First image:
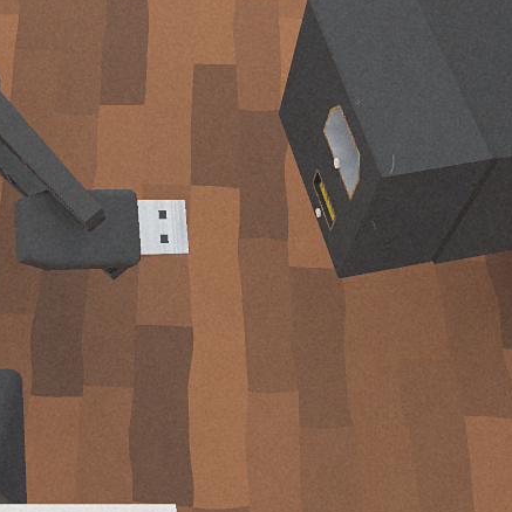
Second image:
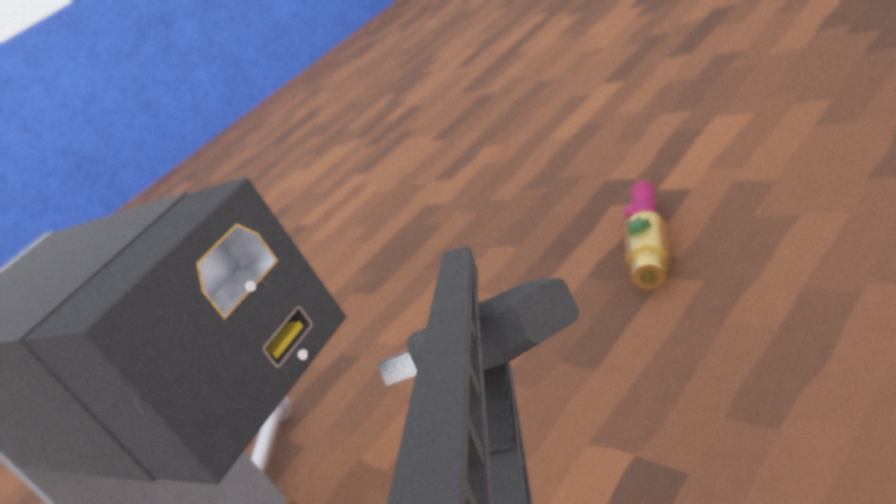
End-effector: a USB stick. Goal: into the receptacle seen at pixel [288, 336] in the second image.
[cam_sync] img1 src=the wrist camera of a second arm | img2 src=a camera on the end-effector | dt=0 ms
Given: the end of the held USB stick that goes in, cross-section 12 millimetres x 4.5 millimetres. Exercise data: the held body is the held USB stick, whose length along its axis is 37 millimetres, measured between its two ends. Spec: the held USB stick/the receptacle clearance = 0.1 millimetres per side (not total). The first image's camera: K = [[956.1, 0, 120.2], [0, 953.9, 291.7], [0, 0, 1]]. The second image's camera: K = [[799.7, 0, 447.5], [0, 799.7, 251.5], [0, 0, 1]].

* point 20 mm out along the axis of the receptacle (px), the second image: (356, 330)
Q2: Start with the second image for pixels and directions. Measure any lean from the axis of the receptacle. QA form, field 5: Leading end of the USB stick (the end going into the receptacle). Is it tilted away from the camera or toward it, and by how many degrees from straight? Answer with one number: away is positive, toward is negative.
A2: 11°
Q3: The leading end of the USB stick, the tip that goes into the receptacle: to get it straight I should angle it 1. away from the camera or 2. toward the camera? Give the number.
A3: 2
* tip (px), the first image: (183, 228)
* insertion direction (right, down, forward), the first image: [0.98, -0.18, 0.11]
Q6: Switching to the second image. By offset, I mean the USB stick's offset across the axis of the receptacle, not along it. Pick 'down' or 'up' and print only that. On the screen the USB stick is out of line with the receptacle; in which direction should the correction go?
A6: up
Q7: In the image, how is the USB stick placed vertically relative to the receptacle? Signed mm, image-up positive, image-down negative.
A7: -6.6 mm
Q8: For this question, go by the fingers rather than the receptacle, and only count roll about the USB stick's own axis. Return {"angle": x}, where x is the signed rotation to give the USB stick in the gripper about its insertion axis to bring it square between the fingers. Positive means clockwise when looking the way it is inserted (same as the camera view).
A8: {"angle": -23}
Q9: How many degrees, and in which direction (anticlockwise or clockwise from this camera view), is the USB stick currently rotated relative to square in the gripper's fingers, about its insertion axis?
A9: 23°, clockwise
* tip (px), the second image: (405, 362)
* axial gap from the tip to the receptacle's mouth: 30.1 mm
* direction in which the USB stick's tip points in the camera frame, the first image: [0.94, -0.04, 0.33]
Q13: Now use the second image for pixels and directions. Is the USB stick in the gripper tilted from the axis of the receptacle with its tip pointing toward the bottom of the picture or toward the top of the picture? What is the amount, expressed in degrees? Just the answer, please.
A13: 11° down
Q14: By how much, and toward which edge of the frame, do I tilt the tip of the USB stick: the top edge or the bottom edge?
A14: 11° toward the top edge
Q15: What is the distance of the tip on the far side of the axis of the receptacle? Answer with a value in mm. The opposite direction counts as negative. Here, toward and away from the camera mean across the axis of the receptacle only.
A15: 2.1
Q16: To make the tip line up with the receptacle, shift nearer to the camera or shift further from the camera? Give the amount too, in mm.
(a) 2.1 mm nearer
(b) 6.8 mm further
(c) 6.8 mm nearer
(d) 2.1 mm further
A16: a
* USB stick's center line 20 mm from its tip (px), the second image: (475, 336)
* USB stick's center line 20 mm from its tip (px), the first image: (97, 229)
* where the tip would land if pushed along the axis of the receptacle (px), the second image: (298, 367)
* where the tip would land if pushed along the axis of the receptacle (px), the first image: (314, 205)
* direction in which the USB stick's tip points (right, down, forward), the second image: [-0.61, 0.31, 0.73]
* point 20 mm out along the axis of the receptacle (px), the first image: (234, 215)
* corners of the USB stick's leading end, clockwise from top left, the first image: (177, 203), (185, 199), (189, 253), (181, 256)
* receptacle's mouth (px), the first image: (324, 199)
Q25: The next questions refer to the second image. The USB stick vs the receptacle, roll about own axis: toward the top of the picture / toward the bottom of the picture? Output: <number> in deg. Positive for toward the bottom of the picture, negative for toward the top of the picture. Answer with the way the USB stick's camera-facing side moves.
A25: -24
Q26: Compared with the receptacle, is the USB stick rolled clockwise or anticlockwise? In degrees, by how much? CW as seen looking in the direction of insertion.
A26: 24° clockwise
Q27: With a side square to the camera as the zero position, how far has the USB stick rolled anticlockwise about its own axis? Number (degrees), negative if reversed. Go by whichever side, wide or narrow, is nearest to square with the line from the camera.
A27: 6
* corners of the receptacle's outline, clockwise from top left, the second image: (298, 307), (311, 324), (277, 366), (264, 348)
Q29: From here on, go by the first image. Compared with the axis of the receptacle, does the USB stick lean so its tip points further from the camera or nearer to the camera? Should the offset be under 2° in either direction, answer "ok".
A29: further
